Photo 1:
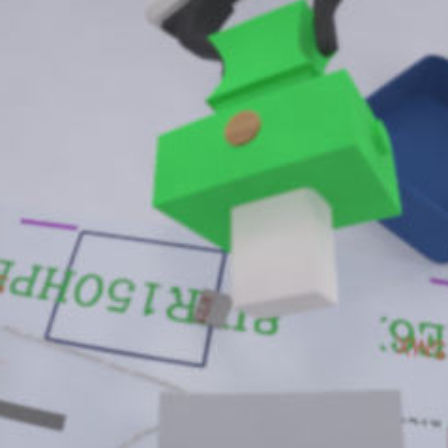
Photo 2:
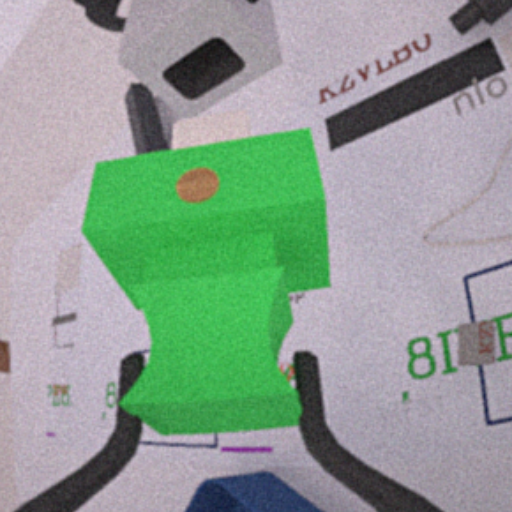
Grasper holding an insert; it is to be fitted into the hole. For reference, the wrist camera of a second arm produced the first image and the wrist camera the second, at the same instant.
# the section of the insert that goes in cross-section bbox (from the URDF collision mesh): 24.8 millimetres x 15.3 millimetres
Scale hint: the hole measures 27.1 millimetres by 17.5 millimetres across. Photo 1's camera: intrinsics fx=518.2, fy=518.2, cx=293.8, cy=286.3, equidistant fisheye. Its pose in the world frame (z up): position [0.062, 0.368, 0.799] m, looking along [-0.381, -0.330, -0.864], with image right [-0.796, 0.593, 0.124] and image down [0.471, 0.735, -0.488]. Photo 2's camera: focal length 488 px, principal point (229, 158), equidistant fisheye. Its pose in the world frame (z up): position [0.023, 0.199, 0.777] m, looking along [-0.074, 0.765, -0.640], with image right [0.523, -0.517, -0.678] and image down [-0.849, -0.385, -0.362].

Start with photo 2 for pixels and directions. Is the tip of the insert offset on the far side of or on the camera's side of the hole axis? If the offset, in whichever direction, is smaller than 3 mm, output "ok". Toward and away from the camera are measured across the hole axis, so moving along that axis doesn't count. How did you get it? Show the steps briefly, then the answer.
Photo 2: tip at (214, 131), hole at (203, 70)
Photo 1: tip at (285, 306), hole at (287, 408)
Let g be the gap along the axis, d the offset away from photo 2's camera, and s the offset to the right in photo 2
s ≈ 3.8 mm
In photo 2 it looks 20.1 mm out along the axis: 0.61 g + 0.8 d - 0.01 s = 20.1
In photo 1 it looks 26.0 mm out along the axis: 0.99 g - 0.11 d - 0.08 s = 26.0
Solving: g = 27.1 mm, d = 4.5 mm
=> far side

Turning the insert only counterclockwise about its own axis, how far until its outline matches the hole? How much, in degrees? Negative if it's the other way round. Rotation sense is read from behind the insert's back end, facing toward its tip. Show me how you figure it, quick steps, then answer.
Across its tip, its midline runs from (180, 137) to (250, 125)
Matched to the hole, that would run from (187, 148) to (243, 114)
So it's rolled about 27° clockwise
=> 27

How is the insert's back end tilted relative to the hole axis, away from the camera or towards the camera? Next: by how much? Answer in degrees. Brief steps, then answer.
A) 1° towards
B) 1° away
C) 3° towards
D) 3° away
If it were straight, the insert would be seen about 44° from end-on
It's seen about 41° from end-on
Its back end leans 44 - 41 = 3° towards the camera, so its tip points away from the camera
=> C

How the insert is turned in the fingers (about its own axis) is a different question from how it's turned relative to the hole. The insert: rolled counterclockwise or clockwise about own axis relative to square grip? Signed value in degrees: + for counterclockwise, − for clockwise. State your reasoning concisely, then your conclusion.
Across its tip, its midline runs from (180, 137) to (250, 125)
Square in the fingers, that would run from (178, 132) to (250, 131)
So it's rolled about 11° counterclockwise
=> 11
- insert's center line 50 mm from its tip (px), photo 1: (278, 143)
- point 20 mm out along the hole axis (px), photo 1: (285, 326)
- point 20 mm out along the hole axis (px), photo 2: (203, 106)
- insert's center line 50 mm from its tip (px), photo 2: (216, 259)
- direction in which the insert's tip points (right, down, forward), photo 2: [-0.03, -0.70, 0.71]
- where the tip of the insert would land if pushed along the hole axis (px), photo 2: (213, 80)
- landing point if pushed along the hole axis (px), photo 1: (287, 412)

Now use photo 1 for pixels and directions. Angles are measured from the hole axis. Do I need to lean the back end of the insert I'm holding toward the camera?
No.

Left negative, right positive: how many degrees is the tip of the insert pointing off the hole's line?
2°

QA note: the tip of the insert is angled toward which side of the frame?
Right

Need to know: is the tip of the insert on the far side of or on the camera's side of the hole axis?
far side

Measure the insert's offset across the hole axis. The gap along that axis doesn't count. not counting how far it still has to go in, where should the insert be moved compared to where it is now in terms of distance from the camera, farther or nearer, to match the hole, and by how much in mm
nearer, 6.1 mm
